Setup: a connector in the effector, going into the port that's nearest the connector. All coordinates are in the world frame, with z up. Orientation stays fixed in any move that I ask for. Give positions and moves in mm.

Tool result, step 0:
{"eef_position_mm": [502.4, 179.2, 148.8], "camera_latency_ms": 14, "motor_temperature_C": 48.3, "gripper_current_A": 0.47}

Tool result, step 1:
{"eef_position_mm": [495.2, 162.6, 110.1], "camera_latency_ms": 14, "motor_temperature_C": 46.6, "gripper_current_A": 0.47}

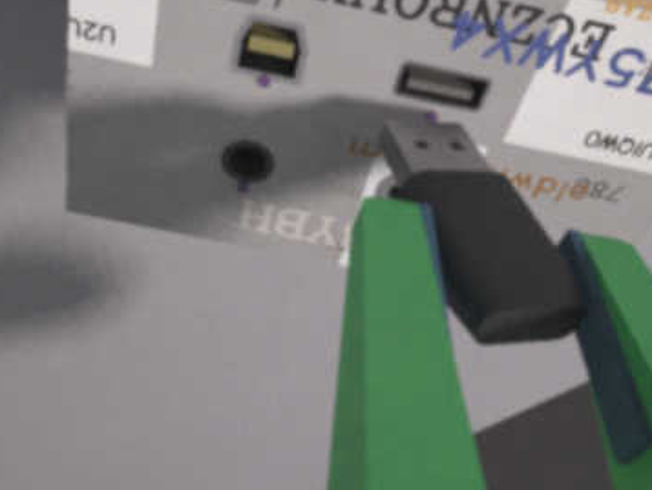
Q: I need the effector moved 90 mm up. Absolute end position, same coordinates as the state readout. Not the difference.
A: [495.2, 162.6, 200.1]
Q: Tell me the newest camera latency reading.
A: 14 ms
